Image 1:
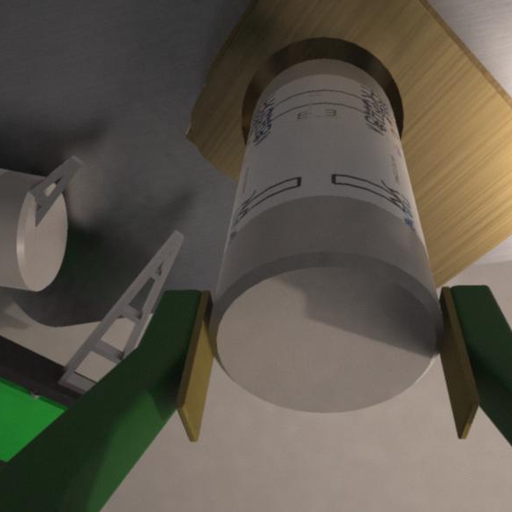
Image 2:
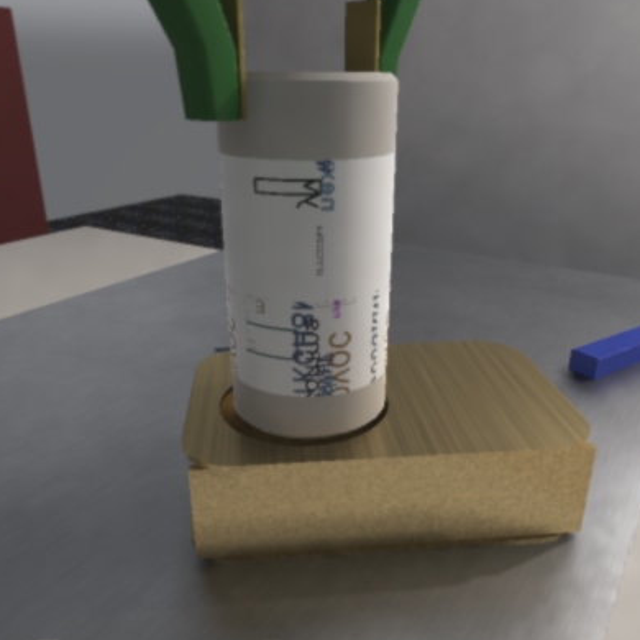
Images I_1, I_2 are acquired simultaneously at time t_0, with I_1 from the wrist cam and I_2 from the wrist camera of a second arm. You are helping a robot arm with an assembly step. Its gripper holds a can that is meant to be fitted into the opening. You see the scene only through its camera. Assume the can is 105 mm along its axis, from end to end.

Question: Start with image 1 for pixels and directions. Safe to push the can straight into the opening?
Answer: Yes. It's lined up and straight, so slide it straight in.
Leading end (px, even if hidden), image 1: (323, 134)
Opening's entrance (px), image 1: (322, 128)
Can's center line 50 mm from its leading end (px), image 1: (324, 211)
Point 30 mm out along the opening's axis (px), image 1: (322, 170)
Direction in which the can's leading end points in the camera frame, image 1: [0.00, -0.74, 0.68]
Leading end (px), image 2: (309, 402)
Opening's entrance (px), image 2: (304, 401)
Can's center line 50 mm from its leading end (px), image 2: (308, 261)
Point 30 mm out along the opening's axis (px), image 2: (303, 320)
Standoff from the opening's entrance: 0 mm
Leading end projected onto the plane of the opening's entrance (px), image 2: (309, 403)
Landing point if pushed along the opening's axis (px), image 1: (323, 134)
